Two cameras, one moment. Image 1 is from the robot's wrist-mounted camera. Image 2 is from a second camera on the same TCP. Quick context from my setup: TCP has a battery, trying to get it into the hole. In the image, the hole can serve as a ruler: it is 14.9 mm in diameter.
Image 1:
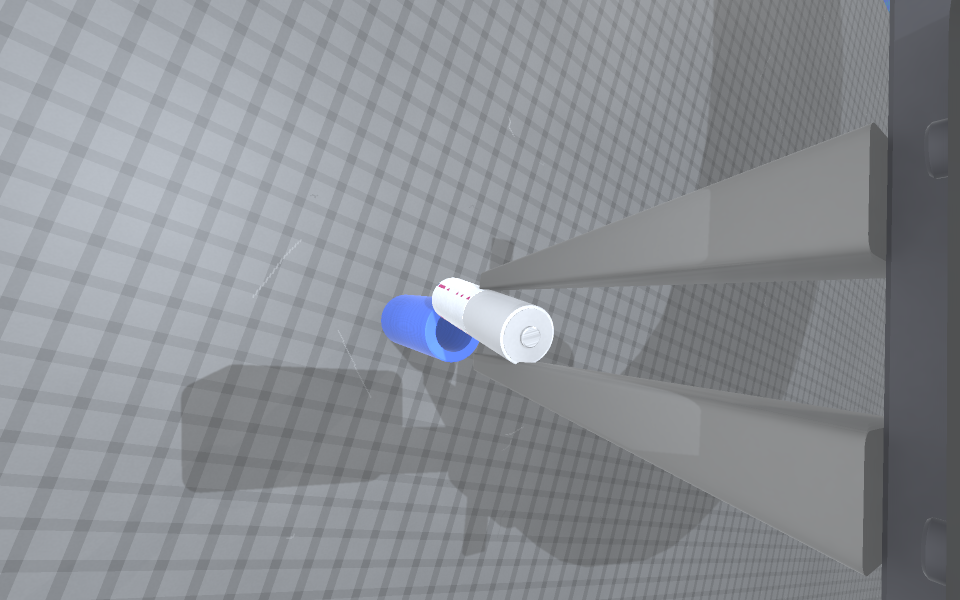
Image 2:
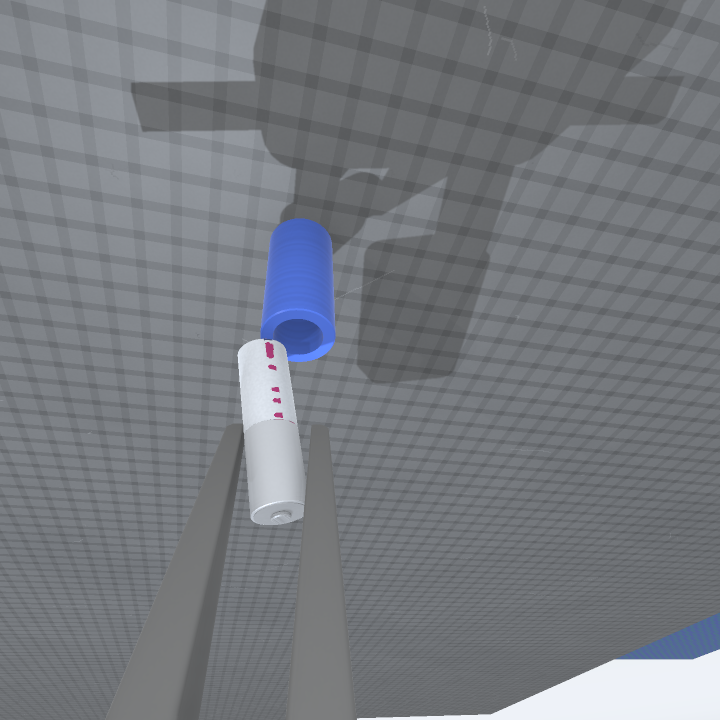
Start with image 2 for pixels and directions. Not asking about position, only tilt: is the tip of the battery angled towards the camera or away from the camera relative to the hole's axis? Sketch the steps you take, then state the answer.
If it were straight, the battery would be seen about 47° from end-on
It's seen about 51° from end-on
Its tail end leans 51 - 47 = 4° away from the camera, so its tip points towards the camera
Answer: Towards

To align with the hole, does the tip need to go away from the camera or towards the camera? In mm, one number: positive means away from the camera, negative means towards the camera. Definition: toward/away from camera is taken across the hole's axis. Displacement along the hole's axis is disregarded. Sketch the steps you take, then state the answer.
Image 2: tip at [262, 353], hole at [298, 337]
Image 1: tip at [451, 298], hole at [455, 330]
Let g be the gap along the axis, d the offset away from image 2's camera, and s the offset to the right in image 2
s ≈ -10.2 mm
In image 2 it looks 5.2 mm out along the axis: 0.7 g + 0.71 d + 0.03 s = 5.2
In image 1 it looks -3.5 mm out along the axis: 0.48 g - 0.88 d = -3.5
Solving: g = 2.5 mm, d = 5.3 mm
Answer: -5.3

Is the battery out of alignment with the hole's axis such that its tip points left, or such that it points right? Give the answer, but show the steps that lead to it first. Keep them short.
Tip at [262, 353]
50 mm back along its center line: [280, 514]
If it were straight, that would be at [246, 509]
The difference has a component of 34.0 px right
At about 4.3 px/mm, that's 34.0 / 4.3 = 7.9 mm
Its tail end leans asin(7.9 / 50) = 9° that way, so its tip points left
Answer: Left

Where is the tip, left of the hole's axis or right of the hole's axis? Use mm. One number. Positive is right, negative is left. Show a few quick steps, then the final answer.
Tip at [262, 353], hole at [298, 337]
Gap along the axis ≈ 2.4 mm
Pushed straight in, it lands at [262, 347]
Its miss has a component of 34.7 px left
Scale that way ≈ 3.39 px/mm
Offset = 34.7 / 3.39 = 10.2 mm
Answer: -10.2

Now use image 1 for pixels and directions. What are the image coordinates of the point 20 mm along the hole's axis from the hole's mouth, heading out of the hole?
[485, 337]

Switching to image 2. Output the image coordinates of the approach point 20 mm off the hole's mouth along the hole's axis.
[296, 389]

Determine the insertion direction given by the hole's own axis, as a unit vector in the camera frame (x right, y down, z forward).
[-0.06, -0.73, 0.68]

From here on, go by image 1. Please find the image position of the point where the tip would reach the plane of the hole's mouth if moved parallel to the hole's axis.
[448, 298]

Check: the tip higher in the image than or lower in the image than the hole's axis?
Higher

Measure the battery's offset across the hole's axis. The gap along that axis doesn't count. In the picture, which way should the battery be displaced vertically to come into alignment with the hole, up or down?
Down
